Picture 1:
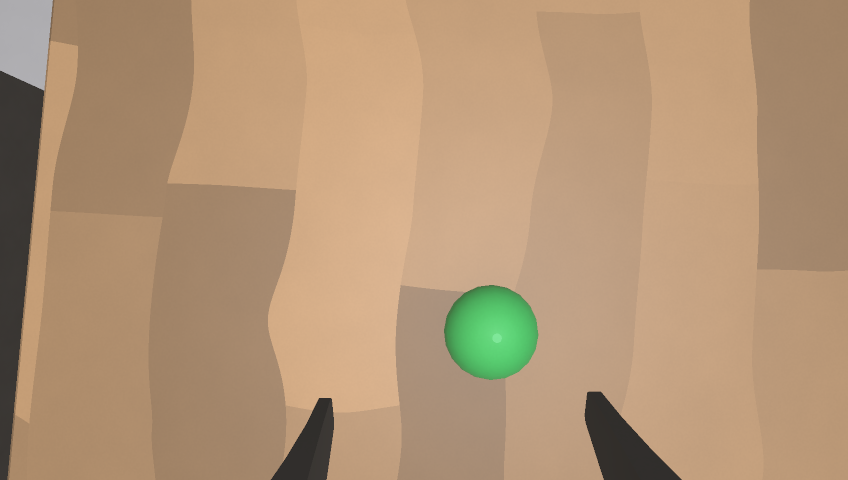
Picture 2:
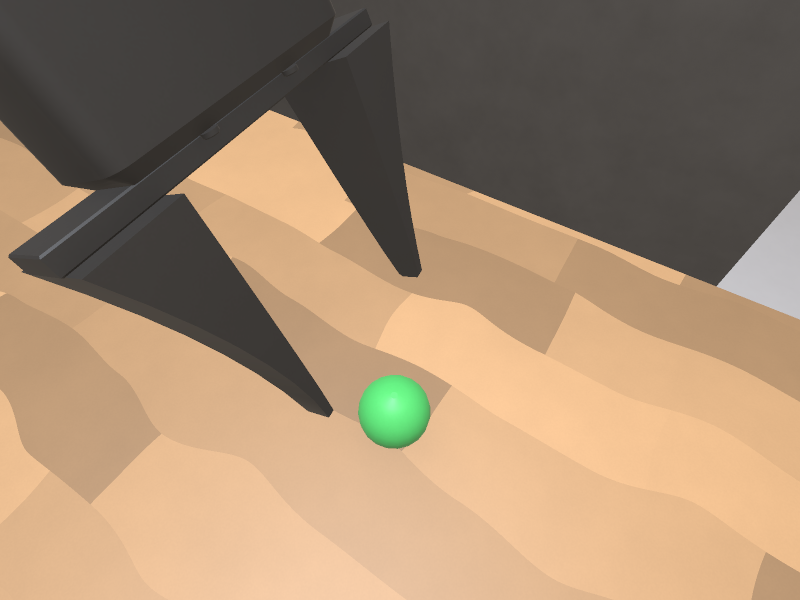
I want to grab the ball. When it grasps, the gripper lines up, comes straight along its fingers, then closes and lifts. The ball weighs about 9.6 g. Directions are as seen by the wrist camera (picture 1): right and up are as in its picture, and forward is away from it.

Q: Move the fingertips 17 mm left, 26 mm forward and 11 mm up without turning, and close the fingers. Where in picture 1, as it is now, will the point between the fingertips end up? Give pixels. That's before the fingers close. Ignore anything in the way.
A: (402, 348)

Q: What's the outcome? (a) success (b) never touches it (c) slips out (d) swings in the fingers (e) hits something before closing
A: e

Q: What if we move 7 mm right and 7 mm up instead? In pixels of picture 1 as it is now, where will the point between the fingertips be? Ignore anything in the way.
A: (485, 380)

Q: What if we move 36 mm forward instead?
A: (452, 375)
